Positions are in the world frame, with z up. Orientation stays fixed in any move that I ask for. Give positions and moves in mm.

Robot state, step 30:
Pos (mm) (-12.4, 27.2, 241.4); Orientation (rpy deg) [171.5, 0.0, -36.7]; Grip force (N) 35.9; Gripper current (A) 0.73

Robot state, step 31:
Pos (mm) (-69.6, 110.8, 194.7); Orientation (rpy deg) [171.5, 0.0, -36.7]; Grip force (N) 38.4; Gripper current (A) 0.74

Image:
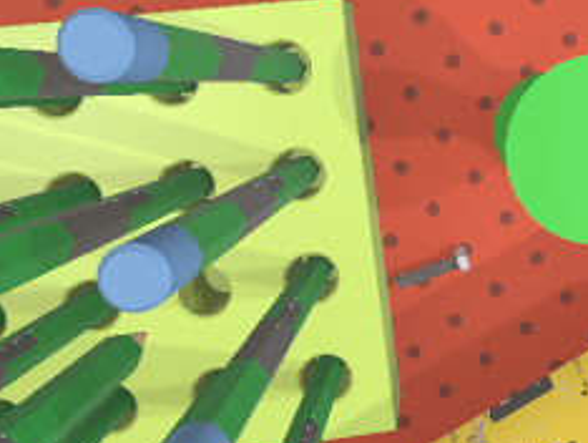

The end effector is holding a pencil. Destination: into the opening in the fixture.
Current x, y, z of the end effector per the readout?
(-69.6, 110.8, 194.7)
